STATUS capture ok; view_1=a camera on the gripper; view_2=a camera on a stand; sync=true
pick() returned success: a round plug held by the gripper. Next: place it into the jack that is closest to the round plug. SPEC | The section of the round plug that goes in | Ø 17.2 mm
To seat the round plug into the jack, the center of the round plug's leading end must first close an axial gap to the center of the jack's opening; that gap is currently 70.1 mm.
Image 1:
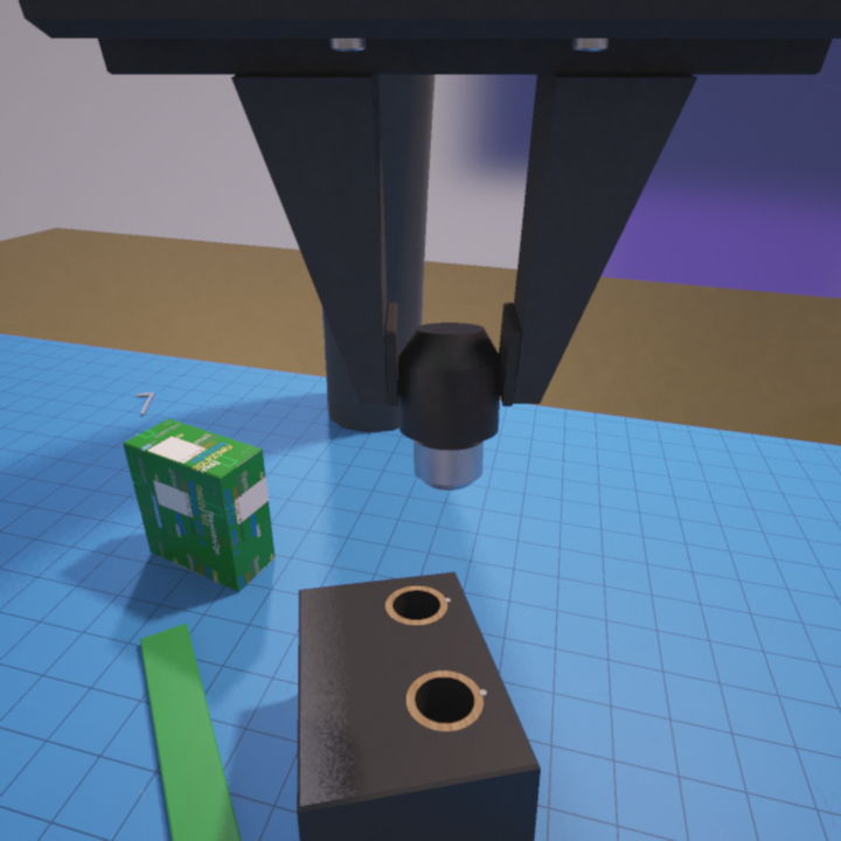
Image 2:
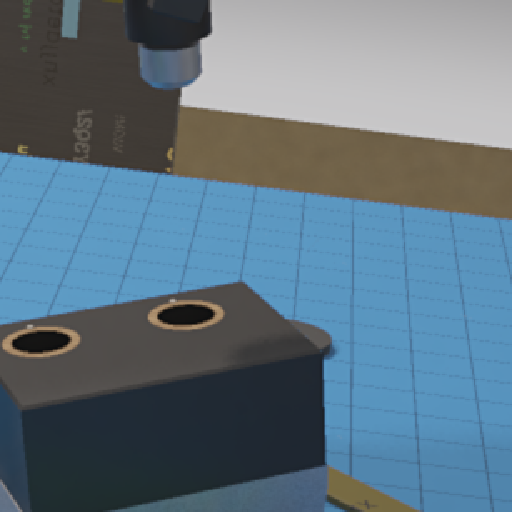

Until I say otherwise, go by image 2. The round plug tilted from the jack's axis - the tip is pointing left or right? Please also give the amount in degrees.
0 deg
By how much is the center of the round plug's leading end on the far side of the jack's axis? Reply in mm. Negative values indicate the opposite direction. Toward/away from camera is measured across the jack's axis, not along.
0.0
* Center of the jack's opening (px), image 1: (444, 699)
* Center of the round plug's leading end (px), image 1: (448, 480)
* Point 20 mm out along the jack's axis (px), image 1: (445, 643)
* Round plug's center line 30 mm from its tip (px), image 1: (449, 363)
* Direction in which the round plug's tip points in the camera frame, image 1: [0.00, 0.95, 0.32]
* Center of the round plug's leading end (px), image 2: (172, 82)
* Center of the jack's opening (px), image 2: (186, 314)
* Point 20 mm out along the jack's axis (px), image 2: (182, 251)
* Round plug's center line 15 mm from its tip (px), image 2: (168, 29)
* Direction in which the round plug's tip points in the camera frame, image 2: [0.04, 0.89, 0.46]
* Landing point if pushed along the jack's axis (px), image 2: (186, 314)
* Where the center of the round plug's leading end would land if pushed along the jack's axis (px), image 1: (444, 699)
